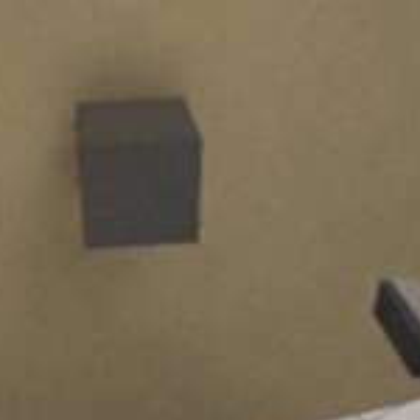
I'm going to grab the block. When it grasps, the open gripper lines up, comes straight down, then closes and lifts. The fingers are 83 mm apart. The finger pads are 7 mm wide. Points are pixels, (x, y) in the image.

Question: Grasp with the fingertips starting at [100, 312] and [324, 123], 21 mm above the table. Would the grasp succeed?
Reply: No
